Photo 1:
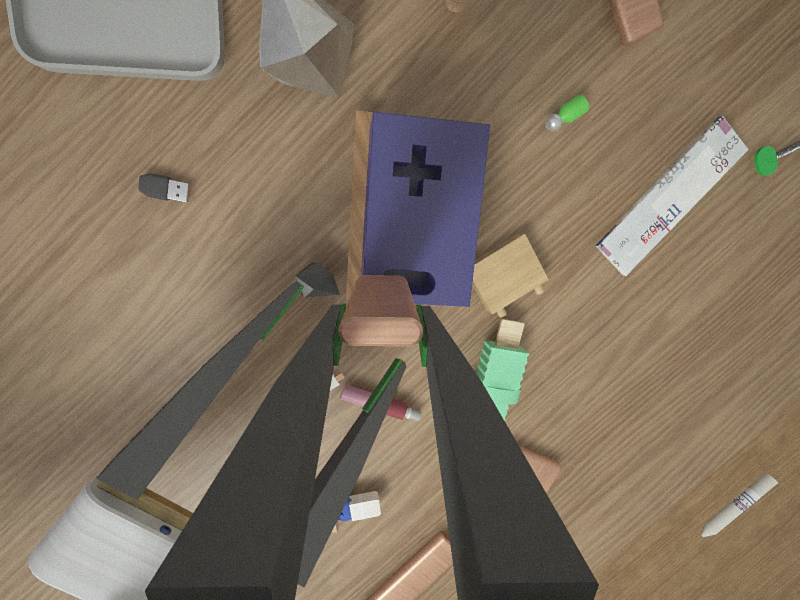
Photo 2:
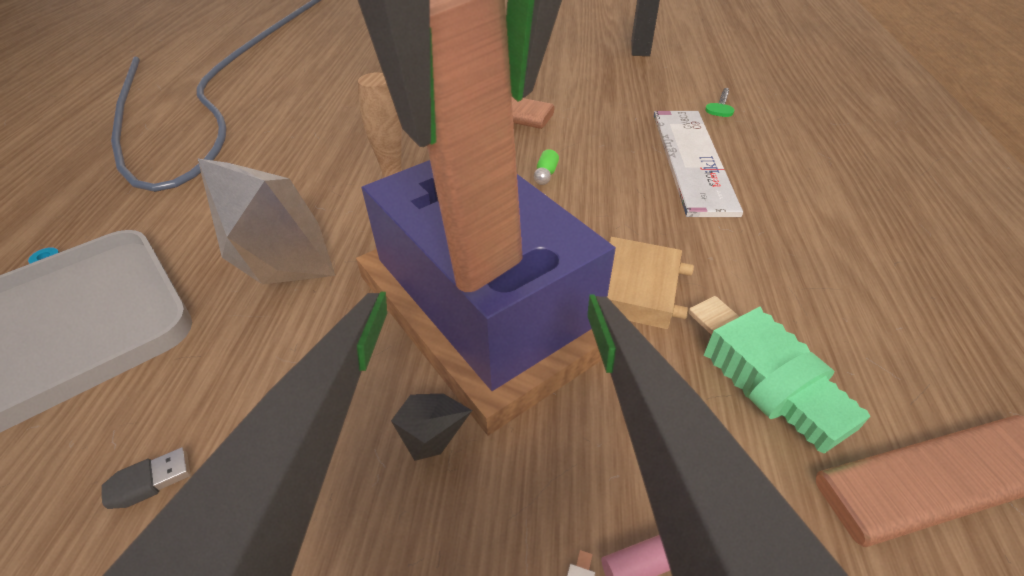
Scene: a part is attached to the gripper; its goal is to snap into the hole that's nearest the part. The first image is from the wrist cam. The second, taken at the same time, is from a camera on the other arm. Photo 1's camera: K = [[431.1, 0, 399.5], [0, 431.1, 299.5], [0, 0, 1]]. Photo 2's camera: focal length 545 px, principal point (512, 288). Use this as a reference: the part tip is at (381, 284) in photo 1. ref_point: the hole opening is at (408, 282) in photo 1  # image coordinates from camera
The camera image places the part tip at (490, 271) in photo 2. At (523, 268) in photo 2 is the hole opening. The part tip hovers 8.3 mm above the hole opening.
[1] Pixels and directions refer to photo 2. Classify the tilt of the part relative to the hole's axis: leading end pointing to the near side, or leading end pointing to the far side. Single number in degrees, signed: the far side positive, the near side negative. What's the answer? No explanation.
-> 2
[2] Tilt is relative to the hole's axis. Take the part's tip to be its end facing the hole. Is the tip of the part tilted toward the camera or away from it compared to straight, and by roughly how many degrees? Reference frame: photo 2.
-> Away from the camera, 2°
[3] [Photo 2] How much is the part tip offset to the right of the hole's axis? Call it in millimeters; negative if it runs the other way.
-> -12.8
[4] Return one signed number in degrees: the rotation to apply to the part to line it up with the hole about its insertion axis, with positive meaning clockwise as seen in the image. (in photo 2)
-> 3
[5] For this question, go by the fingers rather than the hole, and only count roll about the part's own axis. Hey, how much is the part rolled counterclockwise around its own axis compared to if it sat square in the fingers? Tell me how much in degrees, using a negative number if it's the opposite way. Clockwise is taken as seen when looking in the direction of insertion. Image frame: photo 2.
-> 0
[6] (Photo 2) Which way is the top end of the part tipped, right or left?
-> It's tipped left.
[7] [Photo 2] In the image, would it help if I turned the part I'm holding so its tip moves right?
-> No
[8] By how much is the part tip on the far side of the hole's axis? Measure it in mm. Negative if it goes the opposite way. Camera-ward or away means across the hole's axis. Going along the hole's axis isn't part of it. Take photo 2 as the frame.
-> -9.5
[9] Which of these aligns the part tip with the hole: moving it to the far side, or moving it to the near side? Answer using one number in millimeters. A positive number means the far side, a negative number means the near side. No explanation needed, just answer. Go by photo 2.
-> 9.5
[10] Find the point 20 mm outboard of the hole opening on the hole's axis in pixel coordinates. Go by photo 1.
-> (412, 288)
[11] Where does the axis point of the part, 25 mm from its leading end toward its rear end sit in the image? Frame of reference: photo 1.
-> (381, 292)
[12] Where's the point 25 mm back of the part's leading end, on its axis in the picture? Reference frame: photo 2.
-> (483, 219)
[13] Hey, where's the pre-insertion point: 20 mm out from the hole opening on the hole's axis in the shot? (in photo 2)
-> (523, 229)
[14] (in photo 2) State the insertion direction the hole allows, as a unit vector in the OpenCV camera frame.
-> [0.01, 0.70, 0.72]
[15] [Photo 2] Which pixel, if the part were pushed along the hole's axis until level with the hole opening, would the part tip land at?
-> (490, 286)
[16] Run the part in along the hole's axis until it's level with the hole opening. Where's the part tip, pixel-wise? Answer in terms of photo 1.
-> (380, 281)
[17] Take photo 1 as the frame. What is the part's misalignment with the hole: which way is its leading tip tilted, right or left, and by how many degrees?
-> Right, 4 degrees
